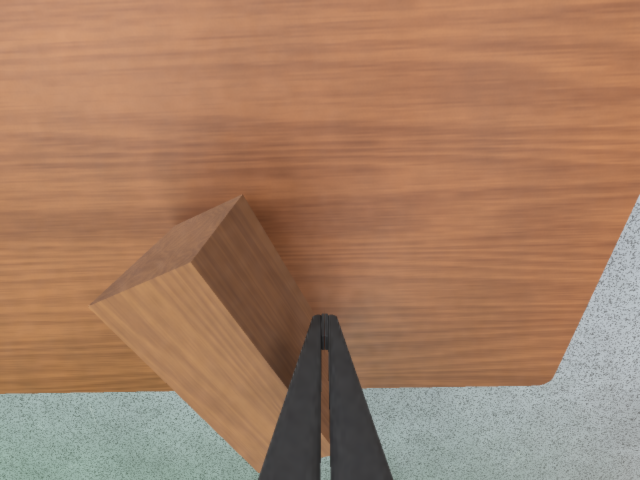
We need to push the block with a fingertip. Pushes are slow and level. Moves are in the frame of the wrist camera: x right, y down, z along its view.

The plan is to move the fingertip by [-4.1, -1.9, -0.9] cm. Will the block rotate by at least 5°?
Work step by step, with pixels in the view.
The push goes from [324, 320] to [232, 282].
In the view, it goes mostly left.
The center of mass is at [250, 332]. Projected to the push's height, it's at [247, 341].
The push's line passes above the center of mass.
Pushing left, above the center of mass, turns it counterclockwise.
Answer: Yes

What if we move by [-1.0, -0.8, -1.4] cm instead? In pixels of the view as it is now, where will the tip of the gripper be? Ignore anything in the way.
[301, 310]
